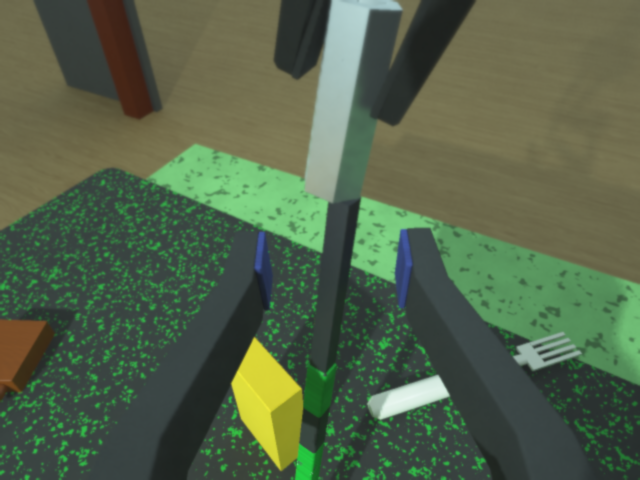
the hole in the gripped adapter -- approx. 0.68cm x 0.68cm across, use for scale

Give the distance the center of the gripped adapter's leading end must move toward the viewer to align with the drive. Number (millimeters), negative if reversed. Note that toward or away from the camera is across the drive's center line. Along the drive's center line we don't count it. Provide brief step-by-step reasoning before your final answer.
Leading end at [331, 187], drive at [345, 197]
Gap along the axis ≈ 2.5 mm
Pushed straight on, it lands at [330, 196]
Its miss has a component of 0.8 px toward the viewer
Scale that way ≈ 1.89 px/mm
Offset = 0.8 / 1.89 = 0.4 mm
Final answer: -0.4
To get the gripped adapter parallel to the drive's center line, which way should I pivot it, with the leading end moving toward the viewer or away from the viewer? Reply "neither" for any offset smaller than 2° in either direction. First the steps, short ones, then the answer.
If it were straight, the gripped adapter would be seen about 63° from end-on
It's seen about 60° from end-on
Its tail end leans 63 - 60 = 3° toward the viewer, so its leading end points away from the viewer
Final answer: toward
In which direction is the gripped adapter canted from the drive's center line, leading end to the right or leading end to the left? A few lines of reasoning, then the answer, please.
Leading end at [331, 187]
30 mm back along its center line: [354, 65]
If it were straight, that would be at [346, 62]
The difference has a component of 8.4 px to the right
At about 4.71 px/mm, that's 8.4 / 4.71 = 1.8 mm
Its tail end leans asin(1.8 / 30) = 3° that way, so its leading end points to the left
Final answer: left
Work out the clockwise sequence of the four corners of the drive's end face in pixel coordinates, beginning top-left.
[327, 197], [341, 188], [362, 197], [349, 206]
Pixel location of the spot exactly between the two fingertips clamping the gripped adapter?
[341, 90]
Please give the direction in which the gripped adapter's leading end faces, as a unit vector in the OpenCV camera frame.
[-0.14, 0.79, 0.59]
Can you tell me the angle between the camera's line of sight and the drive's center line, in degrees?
62°
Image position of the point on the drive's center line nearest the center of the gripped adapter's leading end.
[346, 188]
